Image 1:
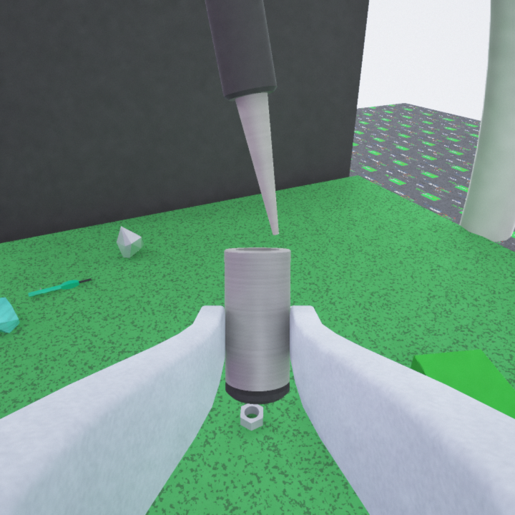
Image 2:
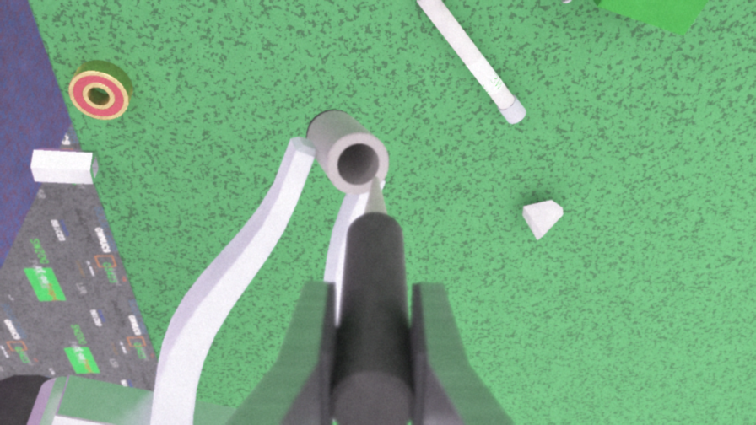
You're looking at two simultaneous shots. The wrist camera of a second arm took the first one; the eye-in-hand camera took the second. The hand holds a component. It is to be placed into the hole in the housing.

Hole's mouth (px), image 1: [257, 249]
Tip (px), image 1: [275, 234]
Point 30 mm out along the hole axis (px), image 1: [257, 142]
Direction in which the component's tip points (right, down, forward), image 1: [0.18, 0.94, 0.28]
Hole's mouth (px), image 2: [358, 164]
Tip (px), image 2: [375, 178]
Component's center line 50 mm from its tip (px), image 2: [374, 262]
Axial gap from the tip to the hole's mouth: 4.4 mm
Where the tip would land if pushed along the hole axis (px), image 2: [372, 174]
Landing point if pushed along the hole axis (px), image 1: [275, 249]

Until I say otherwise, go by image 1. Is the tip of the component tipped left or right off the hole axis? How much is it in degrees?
Right, 10°

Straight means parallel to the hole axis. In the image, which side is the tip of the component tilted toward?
Right

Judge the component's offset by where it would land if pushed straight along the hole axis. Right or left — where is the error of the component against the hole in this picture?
Right

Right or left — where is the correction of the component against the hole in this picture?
Left

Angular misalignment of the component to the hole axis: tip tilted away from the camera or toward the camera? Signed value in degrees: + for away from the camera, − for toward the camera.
+12

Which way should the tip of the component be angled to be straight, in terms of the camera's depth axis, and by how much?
Toward the camera, 12°

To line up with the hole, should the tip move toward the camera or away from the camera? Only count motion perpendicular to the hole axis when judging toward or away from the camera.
Away

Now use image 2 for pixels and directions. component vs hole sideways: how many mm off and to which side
4.2 mm, right

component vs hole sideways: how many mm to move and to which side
4.2 mm, left
